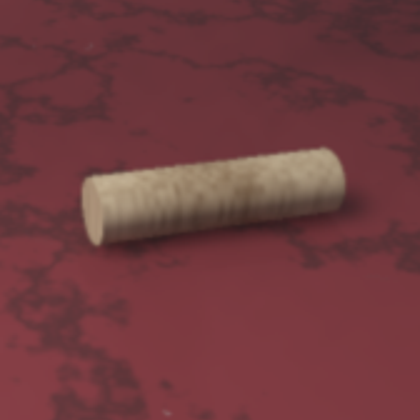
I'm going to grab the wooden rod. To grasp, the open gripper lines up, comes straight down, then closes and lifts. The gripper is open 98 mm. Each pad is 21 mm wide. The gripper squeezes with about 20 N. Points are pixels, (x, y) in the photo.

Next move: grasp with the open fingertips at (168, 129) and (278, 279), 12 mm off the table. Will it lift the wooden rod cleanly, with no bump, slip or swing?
Yes.
